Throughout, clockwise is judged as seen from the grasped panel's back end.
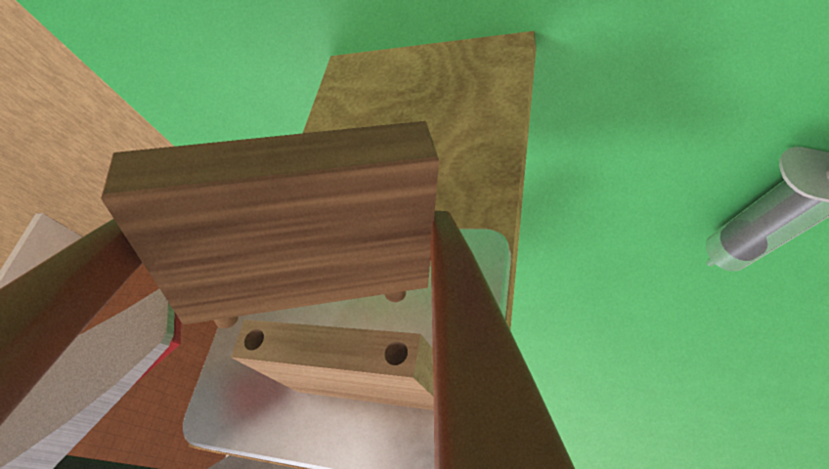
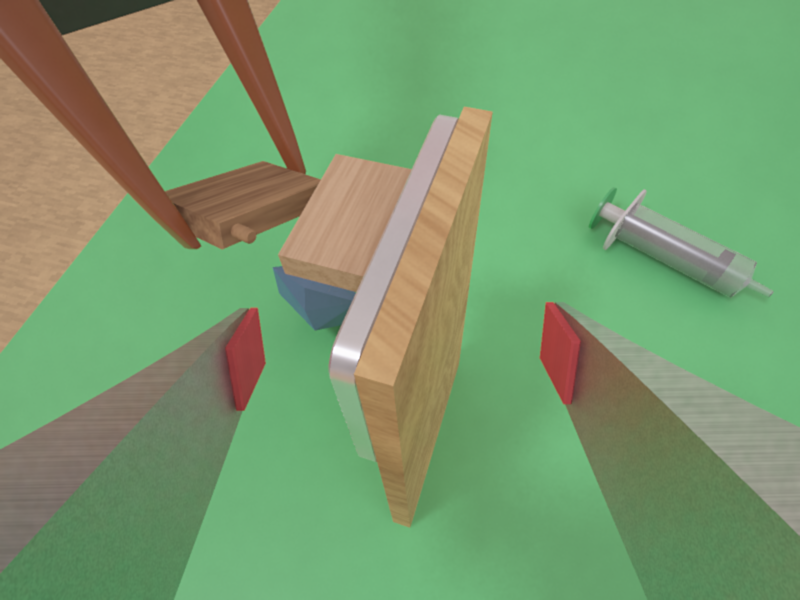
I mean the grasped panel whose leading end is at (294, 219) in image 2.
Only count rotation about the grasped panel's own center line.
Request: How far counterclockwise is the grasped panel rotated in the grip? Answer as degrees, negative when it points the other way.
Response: 13
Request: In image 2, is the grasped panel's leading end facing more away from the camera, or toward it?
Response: Toward
